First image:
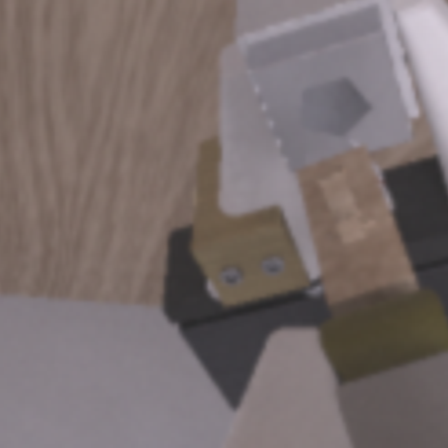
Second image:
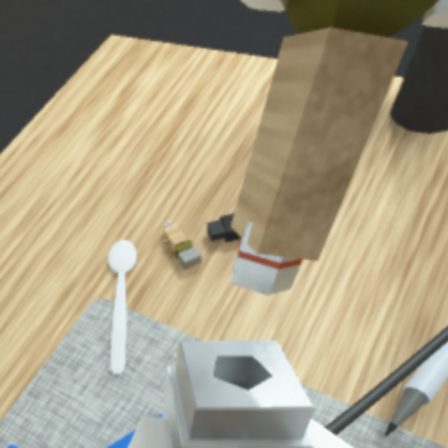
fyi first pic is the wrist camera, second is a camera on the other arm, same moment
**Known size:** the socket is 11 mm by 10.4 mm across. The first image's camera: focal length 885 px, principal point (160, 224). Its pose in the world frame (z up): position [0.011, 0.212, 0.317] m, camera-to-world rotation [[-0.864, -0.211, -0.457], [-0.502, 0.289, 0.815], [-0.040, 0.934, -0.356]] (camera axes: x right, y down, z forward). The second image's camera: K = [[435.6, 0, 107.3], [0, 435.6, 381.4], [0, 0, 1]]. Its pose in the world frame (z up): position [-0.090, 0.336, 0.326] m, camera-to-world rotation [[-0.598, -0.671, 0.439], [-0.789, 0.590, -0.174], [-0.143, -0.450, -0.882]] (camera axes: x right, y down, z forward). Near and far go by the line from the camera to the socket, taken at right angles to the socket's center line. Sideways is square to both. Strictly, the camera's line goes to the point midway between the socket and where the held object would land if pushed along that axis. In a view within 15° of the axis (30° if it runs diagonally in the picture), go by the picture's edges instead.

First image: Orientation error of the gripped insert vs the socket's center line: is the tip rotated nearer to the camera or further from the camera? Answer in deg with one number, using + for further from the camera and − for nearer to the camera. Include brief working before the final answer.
If it were straight, the gripped insert would be seen about 40° from end-on
It's seen about 35° from end-on
Its back end leans 40 - 35 = 5° nearer to the camera, so its tip points further from the camera
So: +5
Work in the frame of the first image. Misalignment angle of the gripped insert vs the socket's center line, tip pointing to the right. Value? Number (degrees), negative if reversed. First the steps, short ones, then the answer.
Tip at (337, 169)
30 mm back along its center line: (386, 326)
If it were straight, that would be at (355, 347)
The difference has a component of 32.1 px to the right
At about 9.45 px/mm, that's 32.1 / 9.45 = 3.4 mm
Its back end leans asin(3.4 / 30) = 7° that way, so its tip points to the left
So: -7
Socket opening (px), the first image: (333, 108)
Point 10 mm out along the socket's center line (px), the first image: (337, 150)
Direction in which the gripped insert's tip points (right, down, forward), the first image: [-0.01, -0.60, 0.80]
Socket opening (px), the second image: (240, 370)
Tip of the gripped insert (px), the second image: (257, 283)
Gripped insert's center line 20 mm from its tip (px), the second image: (304, 144)
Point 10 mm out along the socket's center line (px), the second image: (251, 322)
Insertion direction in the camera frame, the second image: [0.00, 0.78, 0.62]
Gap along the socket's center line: 16.3 mm
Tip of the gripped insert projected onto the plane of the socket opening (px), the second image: (238, 364)
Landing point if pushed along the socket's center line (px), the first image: (330, 98)
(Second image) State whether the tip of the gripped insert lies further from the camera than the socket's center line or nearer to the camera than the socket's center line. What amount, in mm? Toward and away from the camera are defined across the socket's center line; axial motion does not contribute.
1.8 mm further
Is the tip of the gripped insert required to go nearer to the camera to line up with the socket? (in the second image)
Yes
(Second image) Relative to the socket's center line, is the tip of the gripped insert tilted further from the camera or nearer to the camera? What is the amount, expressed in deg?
6 degrees nearer
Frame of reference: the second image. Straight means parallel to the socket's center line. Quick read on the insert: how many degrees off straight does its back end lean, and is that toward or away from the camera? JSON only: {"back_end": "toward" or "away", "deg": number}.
{"back_end": "away", "deg": 6}
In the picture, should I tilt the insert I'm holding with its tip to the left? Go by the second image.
No
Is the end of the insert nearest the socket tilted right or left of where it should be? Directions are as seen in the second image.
left
